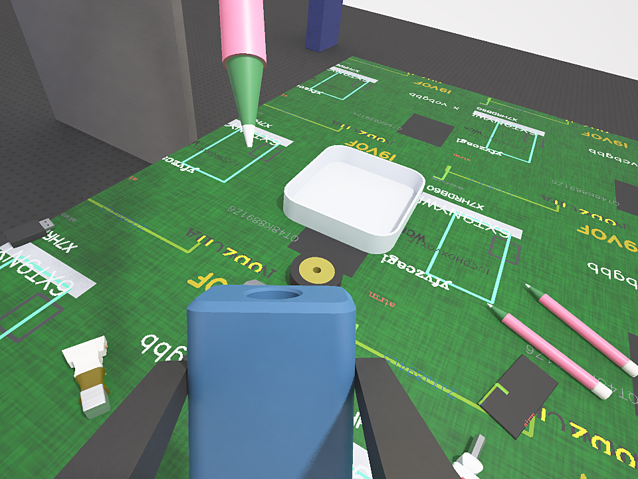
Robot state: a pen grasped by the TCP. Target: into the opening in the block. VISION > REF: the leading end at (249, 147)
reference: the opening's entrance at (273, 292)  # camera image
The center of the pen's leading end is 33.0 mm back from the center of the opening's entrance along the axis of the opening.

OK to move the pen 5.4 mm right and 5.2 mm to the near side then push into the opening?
No. Swing the pen's rear end 3° right and 6° to the near side, pivoting on its leading end. Then make that move, and slide it straight in.
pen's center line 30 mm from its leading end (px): (242, 19)
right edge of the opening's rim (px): (299, 292)
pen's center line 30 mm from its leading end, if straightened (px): (249, 11)
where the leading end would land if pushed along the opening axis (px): (249, 288)
